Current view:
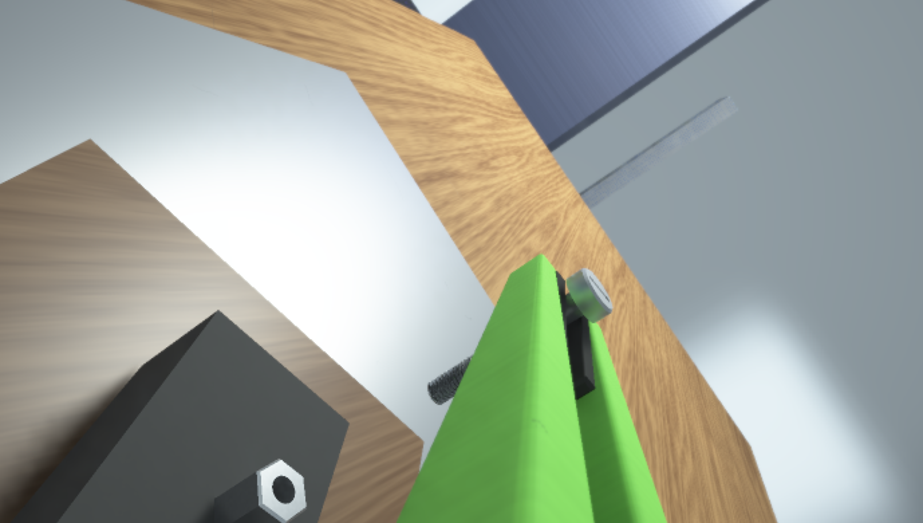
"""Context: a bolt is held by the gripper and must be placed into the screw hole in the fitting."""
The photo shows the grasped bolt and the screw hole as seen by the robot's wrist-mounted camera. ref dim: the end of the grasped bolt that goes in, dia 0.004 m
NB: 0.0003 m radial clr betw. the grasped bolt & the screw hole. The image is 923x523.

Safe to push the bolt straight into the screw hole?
Yes. It's lined up and straight, so guide it straight in.
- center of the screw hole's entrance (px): (283, 489)
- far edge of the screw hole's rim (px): (292, 483)
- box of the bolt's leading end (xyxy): [426, 381, 443, 405]
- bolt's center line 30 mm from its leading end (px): (597, 290)
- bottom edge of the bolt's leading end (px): (441, 405)
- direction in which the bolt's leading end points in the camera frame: [-0.81, 0.55, 0.19]

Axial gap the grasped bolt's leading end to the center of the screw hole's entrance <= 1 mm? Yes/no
no
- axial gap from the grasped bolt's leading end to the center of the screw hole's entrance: 31 mm
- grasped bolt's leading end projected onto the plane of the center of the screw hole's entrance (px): (283, 489)
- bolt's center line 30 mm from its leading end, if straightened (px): (597, 290)
